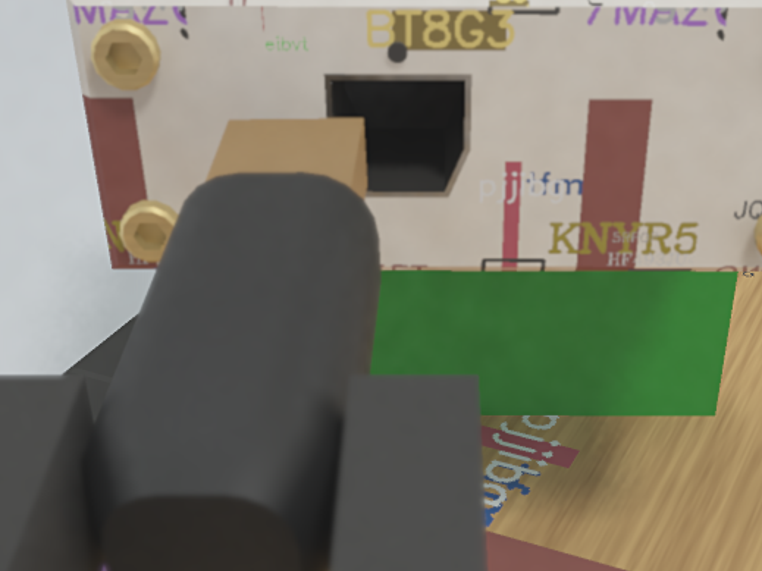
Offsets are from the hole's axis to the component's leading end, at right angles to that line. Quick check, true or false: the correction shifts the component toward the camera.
True
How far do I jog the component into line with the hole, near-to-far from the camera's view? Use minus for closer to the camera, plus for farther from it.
-2 mm
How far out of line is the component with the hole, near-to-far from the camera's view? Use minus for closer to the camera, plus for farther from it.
+2 mm
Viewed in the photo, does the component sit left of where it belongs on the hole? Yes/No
Yes
